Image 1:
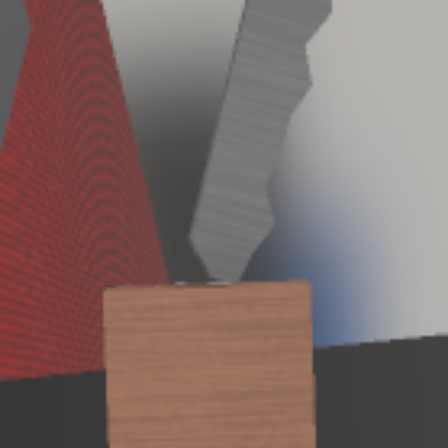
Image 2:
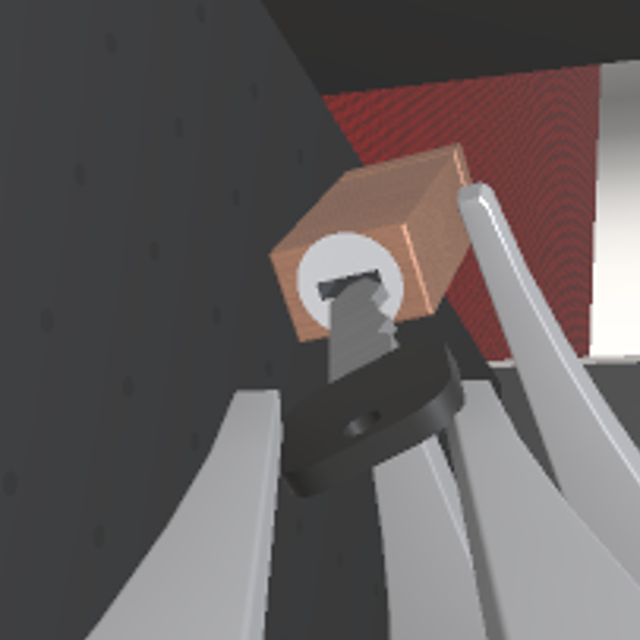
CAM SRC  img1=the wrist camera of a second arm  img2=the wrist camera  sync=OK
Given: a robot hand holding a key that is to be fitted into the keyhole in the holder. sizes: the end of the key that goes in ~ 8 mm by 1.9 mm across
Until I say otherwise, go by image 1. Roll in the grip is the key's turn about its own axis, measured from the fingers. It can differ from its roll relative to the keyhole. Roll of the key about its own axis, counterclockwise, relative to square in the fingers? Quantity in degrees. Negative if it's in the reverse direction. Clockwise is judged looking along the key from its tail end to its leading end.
26
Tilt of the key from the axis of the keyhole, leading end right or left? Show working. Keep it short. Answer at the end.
Leading end at (222, 281)
20 mm back along its center line: (273, 73)
If it were straight, that would be at (215, 67)
The difference has a component of 57.8 px right
At about 10.72 px/mm, that's 57.8 / 10.72 = 5.4 mm
Its tail end leans asin(5.4 / 20) = 16° that way, so its leading end points left
So: Left
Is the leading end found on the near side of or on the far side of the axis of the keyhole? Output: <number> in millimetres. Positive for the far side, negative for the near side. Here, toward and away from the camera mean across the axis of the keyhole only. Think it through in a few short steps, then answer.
Image 1: leading end at (222, 281), keyhole at (206, 288)
Image 2: leading end at (361, 287), keyhole at (349, 285)
Let g be the gap along the axis, d the offset away from image 1's camera, and s the offset to the right in image 1
s ≈ 1.6 mm
In image 1 it looks 0.6 mm out along the axis: 1.0 g - 0.06 d = 0.6
In image 2 it looks 1.3 mm across the axis (right is positive): -0.78 d + 0.63 s = 1.3
Solving: g = 0.6 mm, d = -0.4 mm
So: -0.4
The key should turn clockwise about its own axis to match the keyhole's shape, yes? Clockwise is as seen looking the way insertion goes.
Yes
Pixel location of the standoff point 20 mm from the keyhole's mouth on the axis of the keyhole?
(198, 75)
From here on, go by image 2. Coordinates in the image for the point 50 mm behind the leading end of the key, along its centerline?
(370, 445)
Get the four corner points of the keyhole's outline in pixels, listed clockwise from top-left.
(316, 283), (378, 269), (384, 287), (321, 300)
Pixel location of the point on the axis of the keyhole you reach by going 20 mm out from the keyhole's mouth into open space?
(306, 345)
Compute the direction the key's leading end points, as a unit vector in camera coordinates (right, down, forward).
[-0.02, -0.30, 0.95]
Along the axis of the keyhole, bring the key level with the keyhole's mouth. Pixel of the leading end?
(362, 285)
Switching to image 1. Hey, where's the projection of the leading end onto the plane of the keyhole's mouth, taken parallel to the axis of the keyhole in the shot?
(222, 287)
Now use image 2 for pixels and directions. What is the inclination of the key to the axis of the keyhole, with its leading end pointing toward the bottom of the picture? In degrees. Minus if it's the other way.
4
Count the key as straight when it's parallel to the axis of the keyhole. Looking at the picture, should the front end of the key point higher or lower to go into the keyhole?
higher
